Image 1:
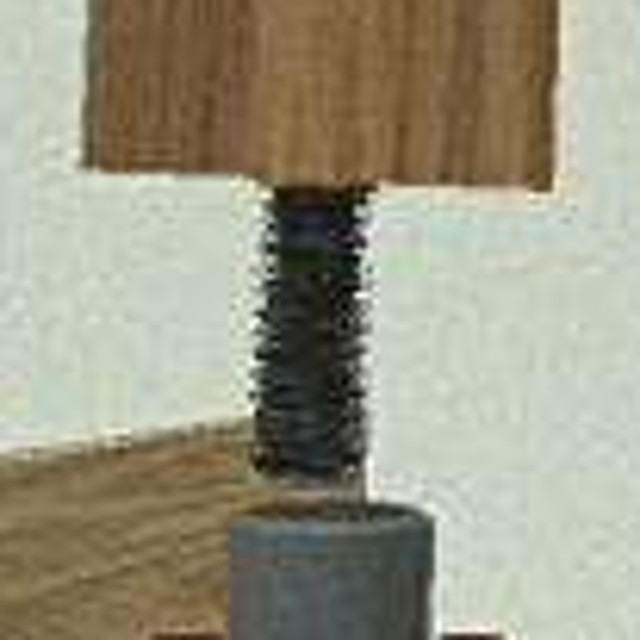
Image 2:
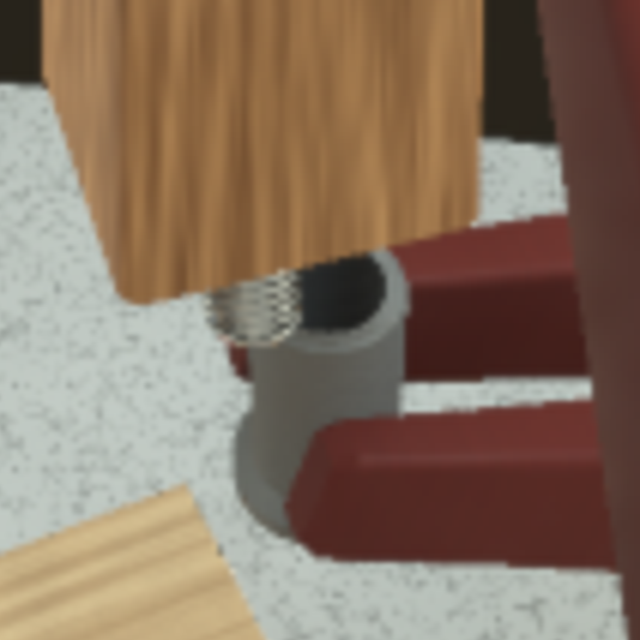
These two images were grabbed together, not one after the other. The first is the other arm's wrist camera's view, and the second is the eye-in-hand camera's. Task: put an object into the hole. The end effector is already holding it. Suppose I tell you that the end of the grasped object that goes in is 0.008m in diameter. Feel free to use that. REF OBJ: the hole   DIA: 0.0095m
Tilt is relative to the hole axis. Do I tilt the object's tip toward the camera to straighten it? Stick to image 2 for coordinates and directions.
No.
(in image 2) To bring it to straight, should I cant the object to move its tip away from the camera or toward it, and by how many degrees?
Tip away from the camera, 2.6°
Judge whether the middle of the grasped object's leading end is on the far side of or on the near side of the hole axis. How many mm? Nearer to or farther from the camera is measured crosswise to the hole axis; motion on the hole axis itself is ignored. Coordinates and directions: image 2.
near side, 4 mm
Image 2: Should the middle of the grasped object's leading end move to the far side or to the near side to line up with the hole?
far side
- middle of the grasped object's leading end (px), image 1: [305, 479]
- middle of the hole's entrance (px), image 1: [329, 511]
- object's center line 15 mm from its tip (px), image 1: [315, 234]
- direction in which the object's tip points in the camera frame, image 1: [-0.04, 0.97, 0.26]
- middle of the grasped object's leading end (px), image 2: [252, 310]
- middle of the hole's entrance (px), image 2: [327, 284]
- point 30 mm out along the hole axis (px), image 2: [333, 4]
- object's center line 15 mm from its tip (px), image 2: [252, 168]
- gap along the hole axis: 1 mm
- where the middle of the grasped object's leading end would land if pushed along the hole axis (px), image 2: [252, 320]
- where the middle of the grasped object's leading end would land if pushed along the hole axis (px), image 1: [305, 497]
